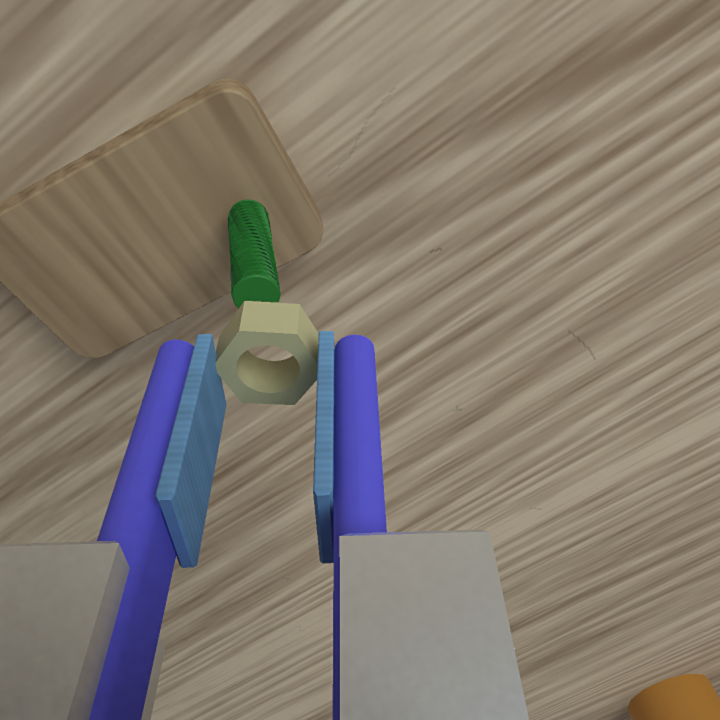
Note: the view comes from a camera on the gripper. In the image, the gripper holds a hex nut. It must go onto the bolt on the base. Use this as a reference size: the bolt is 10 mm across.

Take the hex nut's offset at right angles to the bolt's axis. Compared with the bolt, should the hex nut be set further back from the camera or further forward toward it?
Further back

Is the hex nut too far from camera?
No

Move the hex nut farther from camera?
Yes

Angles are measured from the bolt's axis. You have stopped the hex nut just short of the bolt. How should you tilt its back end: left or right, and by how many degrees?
Right, 9°

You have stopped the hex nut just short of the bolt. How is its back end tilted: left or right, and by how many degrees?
Left, 9°

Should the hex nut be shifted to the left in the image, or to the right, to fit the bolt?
It should be shifted to the left.

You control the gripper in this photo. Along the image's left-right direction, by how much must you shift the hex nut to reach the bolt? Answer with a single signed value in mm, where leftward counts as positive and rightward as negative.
+2.1 mm
